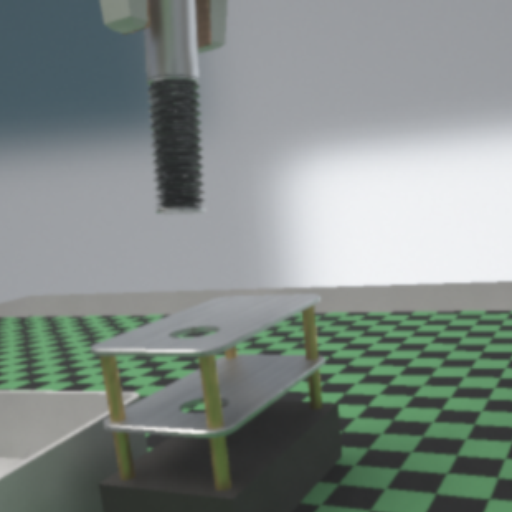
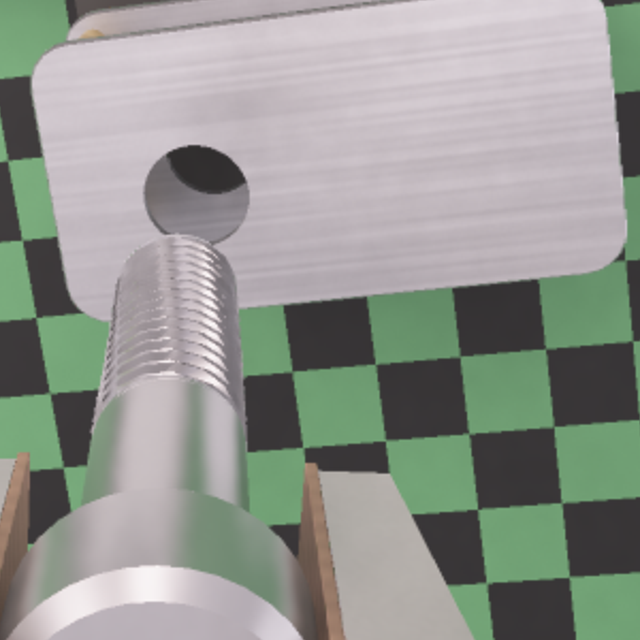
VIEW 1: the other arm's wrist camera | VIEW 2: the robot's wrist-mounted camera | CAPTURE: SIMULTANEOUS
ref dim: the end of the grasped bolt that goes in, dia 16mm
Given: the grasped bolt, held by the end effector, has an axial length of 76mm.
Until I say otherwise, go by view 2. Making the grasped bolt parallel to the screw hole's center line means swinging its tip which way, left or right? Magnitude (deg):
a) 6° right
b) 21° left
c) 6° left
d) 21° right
a

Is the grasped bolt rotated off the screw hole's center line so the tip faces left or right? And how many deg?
left, 6°

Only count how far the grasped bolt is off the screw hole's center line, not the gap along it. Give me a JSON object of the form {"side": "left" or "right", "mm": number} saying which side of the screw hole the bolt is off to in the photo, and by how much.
{"side": "right", "mm": 1.5}

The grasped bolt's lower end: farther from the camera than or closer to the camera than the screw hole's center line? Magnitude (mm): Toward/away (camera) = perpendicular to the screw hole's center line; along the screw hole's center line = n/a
closer, 1.4 mm

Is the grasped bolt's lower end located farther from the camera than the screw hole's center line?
no
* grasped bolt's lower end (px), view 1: (180, 212)
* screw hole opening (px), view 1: (194, 331)
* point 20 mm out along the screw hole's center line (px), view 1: (186, 269)
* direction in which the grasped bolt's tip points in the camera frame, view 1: [0.04, 0.98, 0.20]
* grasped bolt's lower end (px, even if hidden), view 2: (176, 288)
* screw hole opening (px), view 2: (196, 196)
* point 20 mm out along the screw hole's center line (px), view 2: (180, 244)
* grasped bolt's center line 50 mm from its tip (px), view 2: (164, 520)
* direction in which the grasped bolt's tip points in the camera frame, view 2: [-0.02, -0.19, 0.98]
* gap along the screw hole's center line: 37.3 mm
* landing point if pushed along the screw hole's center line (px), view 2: (207, 191)
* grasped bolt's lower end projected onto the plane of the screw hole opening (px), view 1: (196, 330)

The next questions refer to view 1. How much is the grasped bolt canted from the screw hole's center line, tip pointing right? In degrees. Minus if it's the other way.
-4

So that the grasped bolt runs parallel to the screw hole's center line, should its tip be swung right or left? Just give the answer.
right
